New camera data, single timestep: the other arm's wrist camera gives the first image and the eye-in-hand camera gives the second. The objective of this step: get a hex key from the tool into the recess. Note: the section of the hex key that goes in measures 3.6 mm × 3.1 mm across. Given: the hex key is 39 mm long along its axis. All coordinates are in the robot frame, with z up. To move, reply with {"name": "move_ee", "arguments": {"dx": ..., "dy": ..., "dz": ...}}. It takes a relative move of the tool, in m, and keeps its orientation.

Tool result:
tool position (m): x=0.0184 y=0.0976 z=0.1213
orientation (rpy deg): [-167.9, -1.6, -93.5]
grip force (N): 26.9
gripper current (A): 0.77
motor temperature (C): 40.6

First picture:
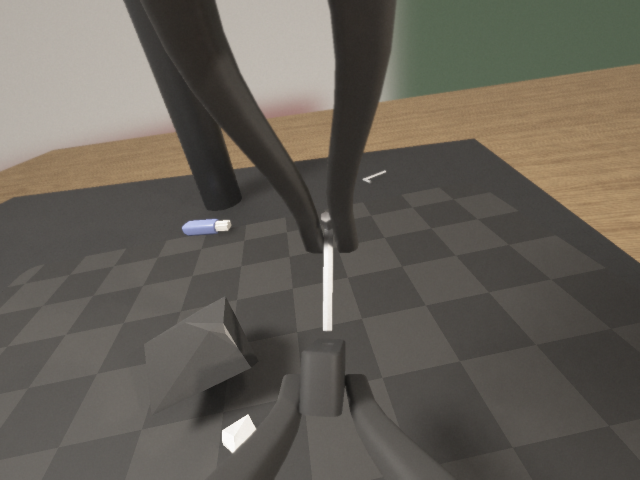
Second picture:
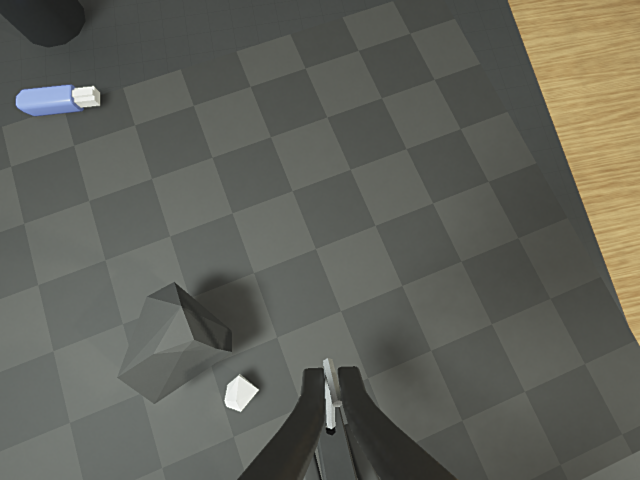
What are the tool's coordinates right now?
x=0.0184 y=0.0976 z=0.1213
